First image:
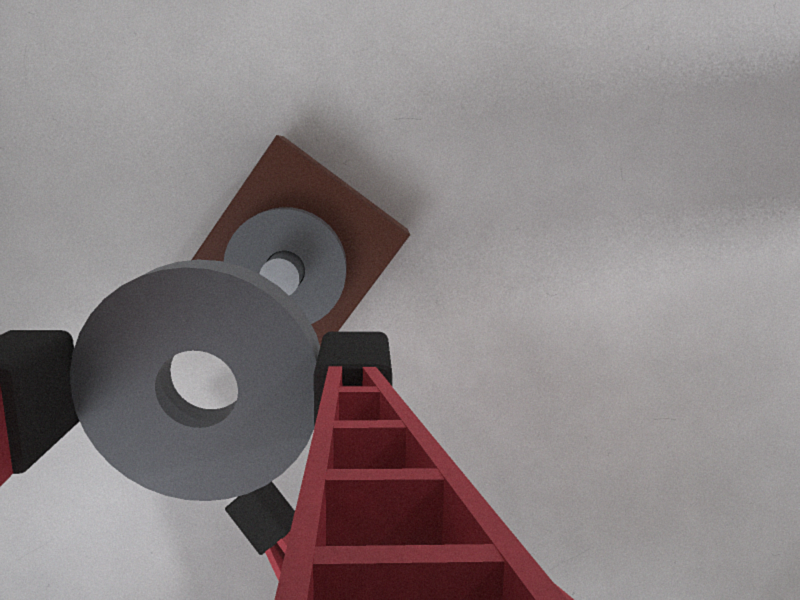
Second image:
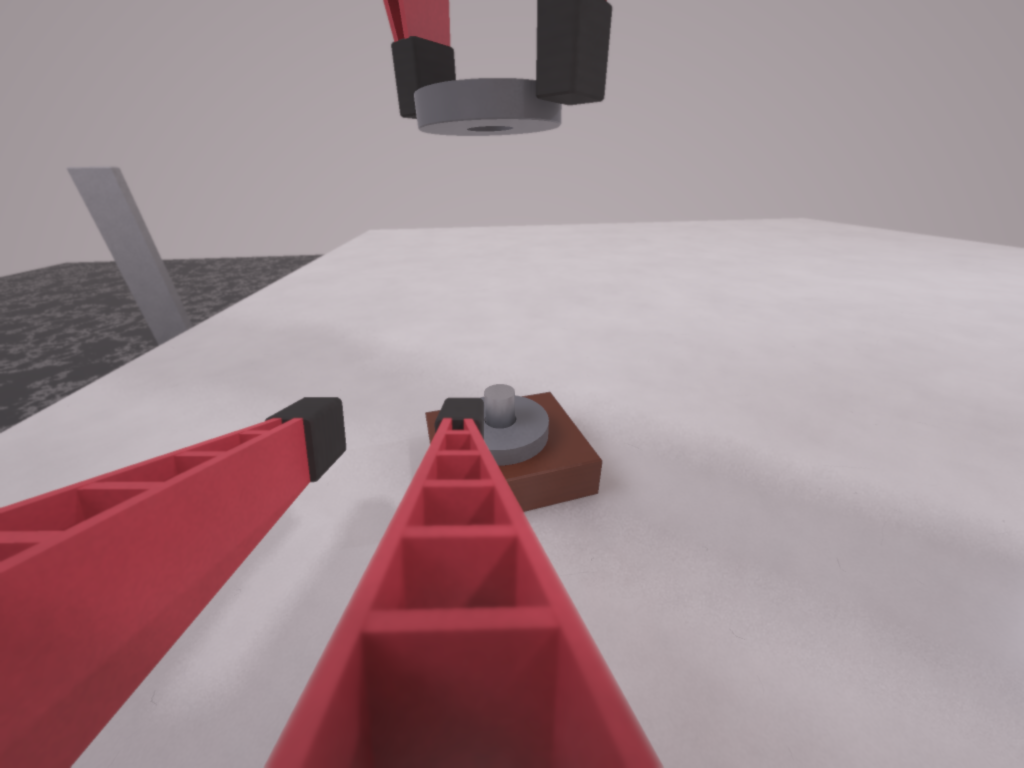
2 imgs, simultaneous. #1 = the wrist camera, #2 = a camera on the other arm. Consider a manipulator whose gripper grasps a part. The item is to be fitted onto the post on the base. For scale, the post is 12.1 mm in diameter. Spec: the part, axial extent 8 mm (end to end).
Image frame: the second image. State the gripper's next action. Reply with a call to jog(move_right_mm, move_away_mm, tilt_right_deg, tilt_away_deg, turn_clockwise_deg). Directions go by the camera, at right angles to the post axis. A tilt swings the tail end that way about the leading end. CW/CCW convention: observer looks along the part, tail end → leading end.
jog(-0.1, 0.0, 1, -1, 0)
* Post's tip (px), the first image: (279,278)
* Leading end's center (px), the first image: (209,373)
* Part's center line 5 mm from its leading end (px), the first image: (201,384)
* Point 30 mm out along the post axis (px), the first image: (262,300)
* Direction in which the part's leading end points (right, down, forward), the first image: [-0.03, -0.24, 0.97]
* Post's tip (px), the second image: (499,391)
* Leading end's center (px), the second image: (490,128)
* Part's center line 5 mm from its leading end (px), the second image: (489,106)
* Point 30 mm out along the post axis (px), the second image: (496,318)
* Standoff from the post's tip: 8.52 cm
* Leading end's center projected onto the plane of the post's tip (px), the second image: (499,391)
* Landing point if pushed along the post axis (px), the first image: (279,278)
